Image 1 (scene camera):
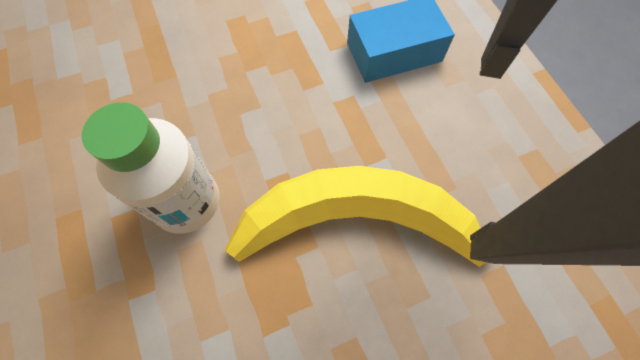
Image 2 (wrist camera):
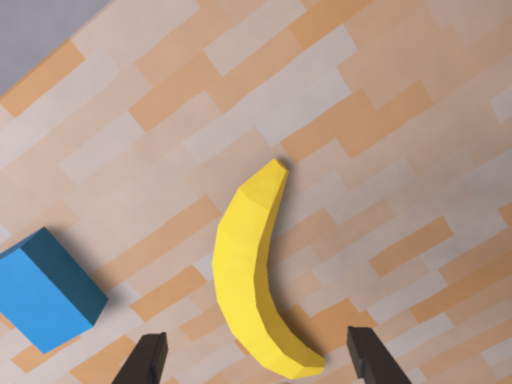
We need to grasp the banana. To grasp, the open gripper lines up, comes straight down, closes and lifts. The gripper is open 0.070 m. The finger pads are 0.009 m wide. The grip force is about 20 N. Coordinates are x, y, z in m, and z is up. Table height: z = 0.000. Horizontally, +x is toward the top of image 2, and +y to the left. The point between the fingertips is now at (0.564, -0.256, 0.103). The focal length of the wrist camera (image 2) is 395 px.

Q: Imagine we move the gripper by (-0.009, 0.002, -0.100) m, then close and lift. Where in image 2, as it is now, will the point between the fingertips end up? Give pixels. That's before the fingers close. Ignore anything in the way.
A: (251, 240)

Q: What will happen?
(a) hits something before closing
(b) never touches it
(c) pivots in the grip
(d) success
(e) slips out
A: d

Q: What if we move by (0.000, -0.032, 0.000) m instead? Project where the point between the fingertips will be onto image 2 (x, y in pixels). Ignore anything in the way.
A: (338, 336)

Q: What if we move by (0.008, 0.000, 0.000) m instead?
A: (257, 319)

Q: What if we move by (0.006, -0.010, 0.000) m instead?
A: (284, 323)

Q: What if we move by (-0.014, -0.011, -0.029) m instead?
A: (279, 318)
